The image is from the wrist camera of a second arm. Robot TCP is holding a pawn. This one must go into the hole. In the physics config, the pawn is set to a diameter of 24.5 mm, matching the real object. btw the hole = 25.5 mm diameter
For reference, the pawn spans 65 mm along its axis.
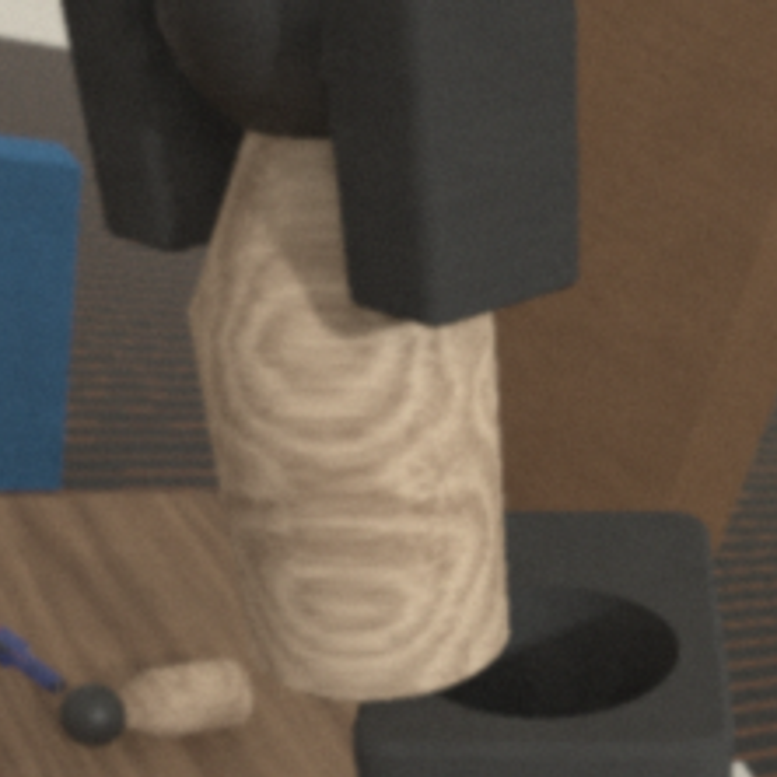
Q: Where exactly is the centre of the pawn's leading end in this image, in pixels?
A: (380, 637)
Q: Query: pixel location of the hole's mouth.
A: (545, 647)
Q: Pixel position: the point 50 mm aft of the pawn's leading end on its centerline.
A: (312, 37)
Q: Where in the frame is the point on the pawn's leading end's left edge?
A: (255, 644)
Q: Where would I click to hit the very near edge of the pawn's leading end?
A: (379, 700)
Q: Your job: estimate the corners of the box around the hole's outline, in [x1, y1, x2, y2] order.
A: [410, 587, 679, 718]
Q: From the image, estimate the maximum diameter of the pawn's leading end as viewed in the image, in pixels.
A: 248 px
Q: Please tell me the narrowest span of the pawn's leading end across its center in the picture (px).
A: 118 px
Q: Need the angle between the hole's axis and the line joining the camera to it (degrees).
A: 61.0°
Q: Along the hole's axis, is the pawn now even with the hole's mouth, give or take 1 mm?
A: yes
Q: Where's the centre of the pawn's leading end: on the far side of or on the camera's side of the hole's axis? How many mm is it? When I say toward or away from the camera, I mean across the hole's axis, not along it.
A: far side, 3.7 mm
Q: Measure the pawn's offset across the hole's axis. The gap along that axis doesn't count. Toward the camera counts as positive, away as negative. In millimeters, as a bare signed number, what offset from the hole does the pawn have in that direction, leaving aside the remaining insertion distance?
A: -3.7
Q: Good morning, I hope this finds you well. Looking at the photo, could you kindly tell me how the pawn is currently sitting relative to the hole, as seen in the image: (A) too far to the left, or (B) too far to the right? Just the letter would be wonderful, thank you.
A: A
